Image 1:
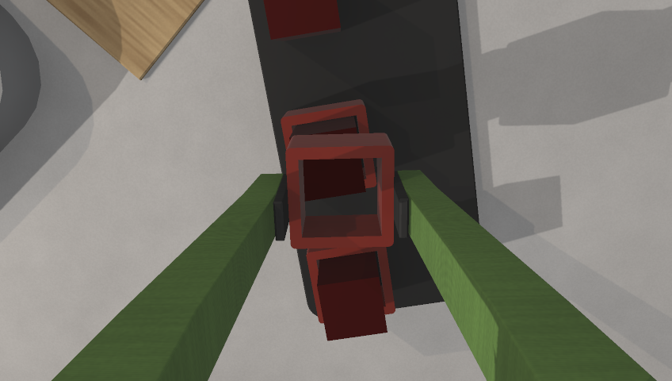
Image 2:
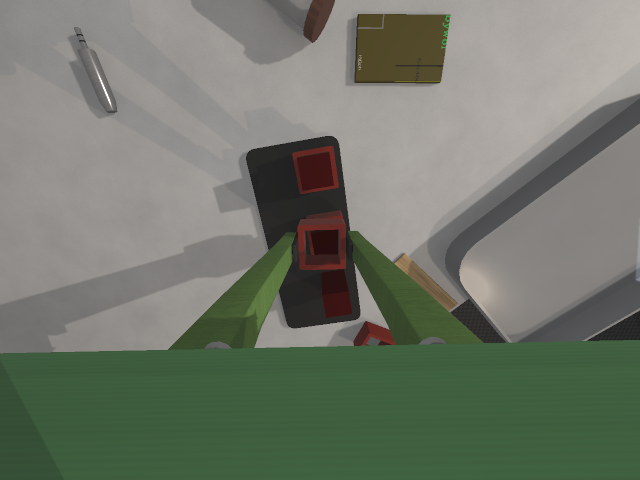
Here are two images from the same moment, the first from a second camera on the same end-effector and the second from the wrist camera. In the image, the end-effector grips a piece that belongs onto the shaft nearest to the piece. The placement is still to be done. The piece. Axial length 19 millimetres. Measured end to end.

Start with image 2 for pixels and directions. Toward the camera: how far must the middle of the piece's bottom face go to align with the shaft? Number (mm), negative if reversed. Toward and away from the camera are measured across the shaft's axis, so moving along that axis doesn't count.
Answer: -5.0
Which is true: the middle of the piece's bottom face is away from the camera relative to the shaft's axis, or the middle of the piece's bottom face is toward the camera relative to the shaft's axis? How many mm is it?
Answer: Toward, 5.0 mm
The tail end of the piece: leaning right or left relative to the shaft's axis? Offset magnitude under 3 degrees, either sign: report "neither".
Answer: neither
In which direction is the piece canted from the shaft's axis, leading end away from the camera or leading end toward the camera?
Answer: Away
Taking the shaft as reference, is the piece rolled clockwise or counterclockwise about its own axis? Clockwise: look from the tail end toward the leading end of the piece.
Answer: Clockwise
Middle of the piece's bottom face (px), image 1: [340, 180]
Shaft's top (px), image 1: [328, 165]
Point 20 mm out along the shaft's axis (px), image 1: [326, 180]
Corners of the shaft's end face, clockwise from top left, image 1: [289, 137], [356, 127], [366, 192], [301, 202]
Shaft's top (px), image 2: [327, 244]
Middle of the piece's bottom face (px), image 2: [322, 239]
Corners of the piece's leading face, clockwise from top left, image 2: [299, 219], [343, 217], [343, 258], [301, 259]
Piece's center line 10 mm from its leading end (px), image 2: [322, 243]
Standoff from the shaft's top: 1.5 mm
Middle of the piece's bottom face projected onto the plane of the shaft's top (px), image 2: [322, 238]
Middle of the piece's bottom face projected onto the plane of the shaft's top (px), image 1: [340, 179]
